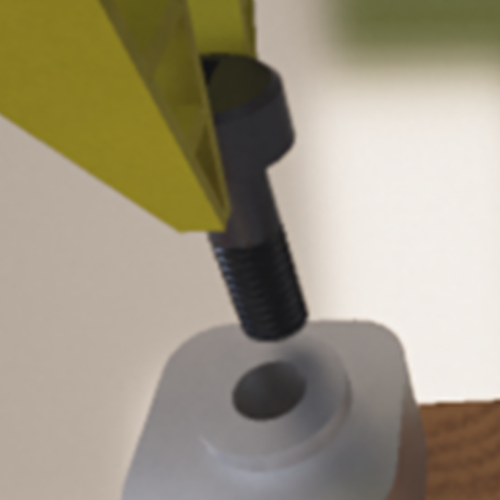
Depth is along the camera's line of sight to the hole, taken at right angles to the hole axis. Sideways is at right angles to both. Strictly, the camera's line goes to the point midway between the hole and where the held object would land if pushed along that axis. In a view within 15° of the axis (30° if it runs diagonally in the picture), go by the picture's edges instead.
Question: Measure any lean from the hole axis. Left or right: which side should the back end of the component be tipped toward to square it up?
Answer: Left
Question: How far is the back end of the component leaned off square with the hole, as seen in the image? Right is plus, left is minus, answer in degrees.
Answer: 3.3°
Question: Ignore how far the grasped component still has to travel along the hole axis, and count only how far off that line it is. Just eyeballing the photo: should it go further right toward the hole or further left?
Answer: It should go further left.
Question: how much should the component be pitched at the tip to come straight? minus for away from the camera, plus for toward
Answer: -6.3°
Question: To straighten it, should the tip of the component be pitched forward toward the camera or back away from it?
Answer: The tip should be pitched back away from the camera.
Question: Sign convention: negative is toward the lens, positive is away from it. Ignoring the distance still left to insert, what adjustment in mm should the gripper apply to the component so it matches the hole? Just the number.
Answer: -7.0
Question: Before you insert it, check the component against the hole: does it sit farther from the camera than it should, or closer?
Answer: Farther
